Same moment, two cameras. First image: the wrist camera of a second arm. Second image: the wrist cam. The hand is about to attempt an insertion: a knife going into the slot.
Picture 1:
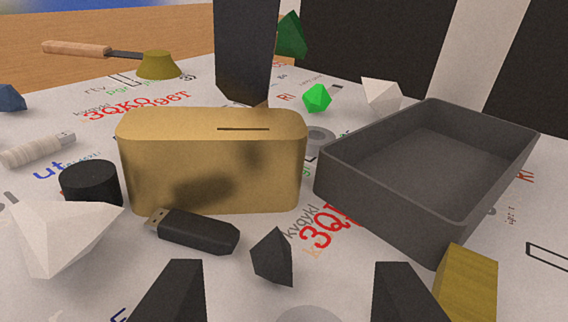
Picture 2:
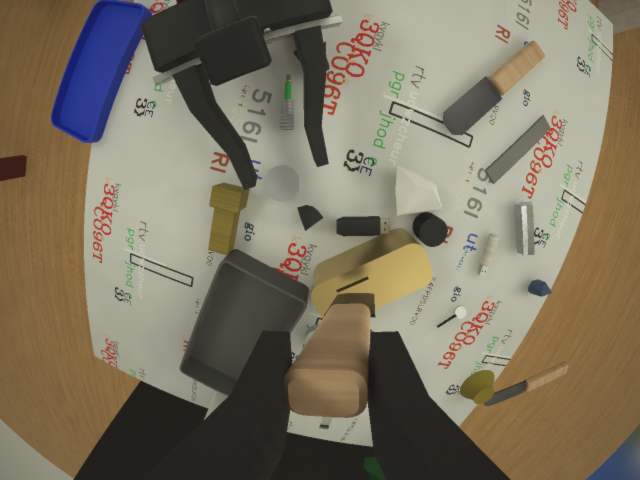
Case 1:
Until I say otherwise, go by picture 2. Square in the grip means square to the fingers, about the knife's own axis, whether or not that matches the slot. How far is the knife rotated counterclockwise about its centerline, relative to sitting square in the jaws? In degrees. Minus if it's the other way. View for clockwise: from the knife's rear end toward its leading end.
2
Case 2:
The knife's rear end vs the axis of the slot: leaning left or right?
Left
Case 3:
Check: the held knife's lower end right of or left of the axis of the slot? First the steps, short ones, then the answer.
Leading end at (356, 293), slot at (352, 284)
Gap along the axis ≈ 14.6 mm
Pushed straight in, it lands at (354, 285)
Its miss has a component of 2.3 px right
Scale that way ≈ 1.21 px/mm
Offset = 2.3 / 1.21 = 1.9 mm
=> Right
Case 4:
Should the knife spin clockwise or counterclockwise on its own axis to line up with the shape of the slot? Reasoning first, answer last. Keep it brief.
Across its leading end, its midline runs from (347, 293) to (365, 293)
Matched to the slot, that would run from (347, 297) to (364, 289)
So it's rolled about 22° clockwise
=> Counterclockwise
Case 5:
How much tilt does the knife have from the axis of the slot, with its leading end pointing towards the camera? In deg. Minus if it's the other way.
-18
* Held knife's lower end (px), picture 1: (241, 103)
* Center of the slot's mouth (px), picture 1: (243, 129)
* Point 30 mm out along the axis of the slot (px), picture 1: (244, 75)
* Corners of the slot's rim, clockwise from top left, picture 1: (217, 127), (269, 128), (269, 130), (217, 130)
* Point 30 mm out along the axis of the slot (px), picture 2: (355, 302)
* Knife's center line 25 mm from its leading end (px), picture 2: (354, 299)
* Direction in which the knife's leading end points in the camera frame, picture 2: [0.17, 0.01, 0.98]
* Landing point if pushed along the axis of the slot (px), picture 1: (240, 127)
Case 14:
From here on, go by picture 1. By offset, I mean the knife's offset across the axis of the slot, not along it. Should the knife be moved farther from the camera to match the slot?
No
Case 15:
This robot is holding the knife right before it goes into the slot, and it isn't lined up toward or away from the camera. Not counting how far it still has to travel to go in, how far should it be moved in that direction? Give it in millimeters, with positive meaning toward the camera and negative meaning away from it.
+1.5 mm
